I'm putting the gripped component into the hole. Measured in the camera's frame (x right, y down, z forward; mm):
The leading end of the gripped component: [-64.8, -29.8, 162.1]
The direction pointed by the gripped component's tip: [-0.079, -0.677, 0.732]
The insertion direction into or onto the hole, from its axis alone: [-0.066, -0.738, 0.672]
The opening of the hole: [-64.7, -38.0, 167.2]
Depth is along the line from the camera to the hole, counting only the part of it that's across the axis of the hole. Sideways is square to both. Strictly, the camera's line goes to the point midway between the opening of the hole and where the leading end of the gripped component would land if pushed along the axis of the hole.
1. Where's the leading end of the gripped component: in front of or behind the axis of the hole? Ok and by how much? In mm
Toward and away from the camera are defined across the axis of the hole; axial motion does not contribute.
behind, 1.9 mm
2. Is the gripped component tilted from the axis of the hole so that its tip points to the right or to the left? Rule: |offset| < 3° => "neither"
neither
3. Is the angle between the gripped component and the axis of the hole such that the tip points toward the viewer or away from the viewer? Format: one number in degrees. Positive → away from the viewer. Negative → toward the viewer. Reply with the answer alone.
5
